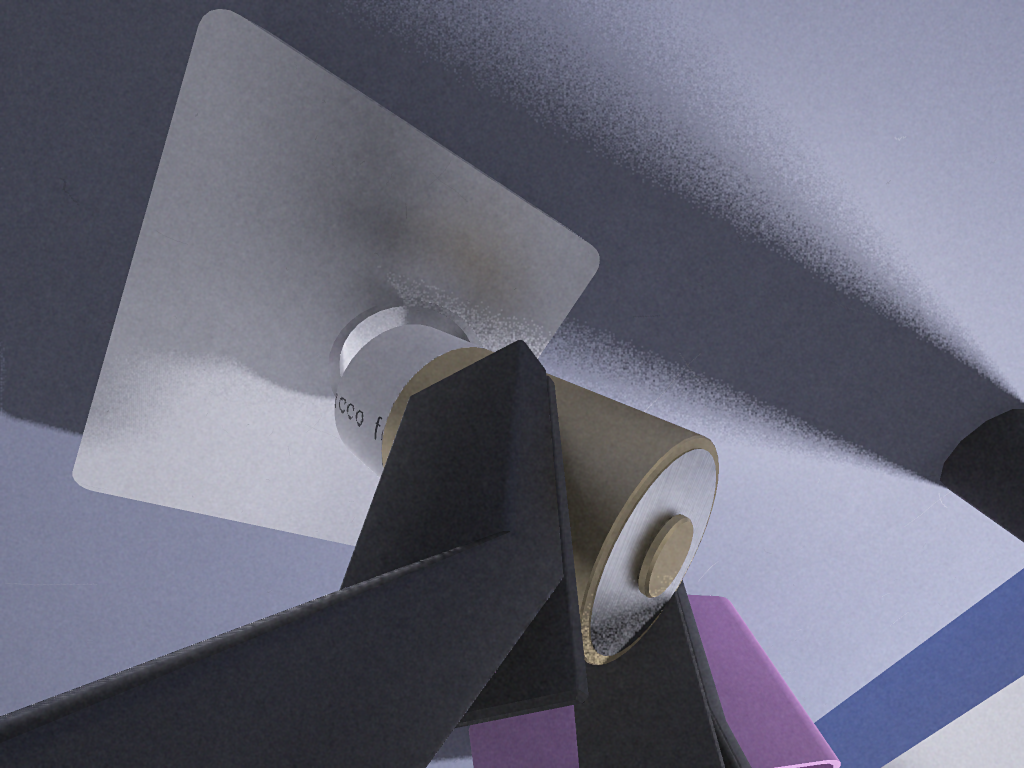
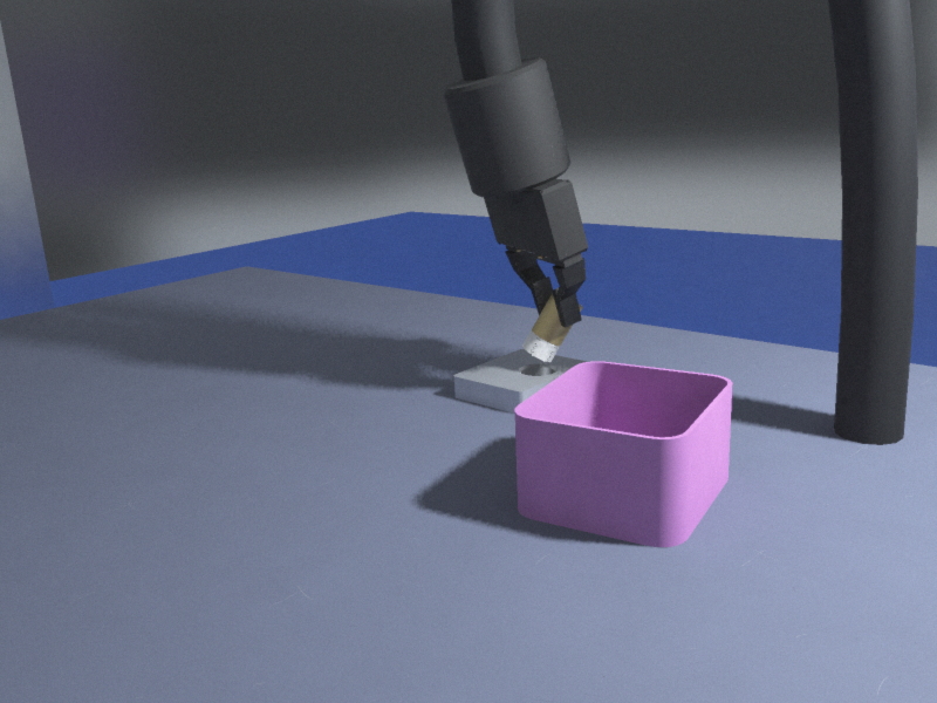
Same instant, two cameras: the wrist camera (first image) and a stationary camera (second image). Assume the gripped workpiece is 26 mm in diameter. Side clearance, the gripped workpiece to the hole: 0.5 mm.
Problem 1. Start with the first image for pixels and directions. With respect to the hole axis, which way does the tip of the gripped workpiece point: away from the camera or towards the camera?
away

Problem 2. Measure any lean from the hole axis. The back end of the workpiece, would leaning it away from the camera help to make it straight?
Yes

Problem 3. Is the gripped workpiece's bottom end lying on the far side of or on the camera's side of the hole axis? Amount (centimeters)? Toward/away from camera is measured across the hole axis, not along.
camera's side, 0.23 cm

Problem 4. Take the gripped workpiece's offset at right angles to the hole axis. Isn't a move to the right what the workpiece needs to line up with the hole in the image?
Yes

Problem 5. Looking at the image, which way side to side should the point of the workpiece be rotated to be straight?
Right

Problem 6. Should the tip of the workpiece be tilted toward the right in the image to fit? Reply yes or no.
yes
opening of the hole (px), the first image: [410, 373]
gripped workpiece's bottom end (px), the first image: [405, 396]
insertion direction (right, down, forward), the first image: [-0.22, -0.51, 0.83]
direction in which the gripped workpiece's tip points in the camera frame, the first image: [-0.68, -0.31, 0.66]
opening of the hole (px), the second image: [537, 369]
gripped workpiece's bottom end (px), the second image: [536, 353]
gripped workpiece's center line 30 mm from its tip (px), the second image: [555, 321]
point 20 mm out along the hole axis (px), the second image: [537, 345]
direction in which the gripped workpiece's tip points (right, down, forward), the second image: [-0.47, 0.85, 0.26]
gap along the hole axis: 1.24 cm
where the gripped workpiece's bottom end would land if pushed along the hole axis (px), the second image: [536, 368]
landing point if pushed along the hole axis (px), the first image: [403, 363]
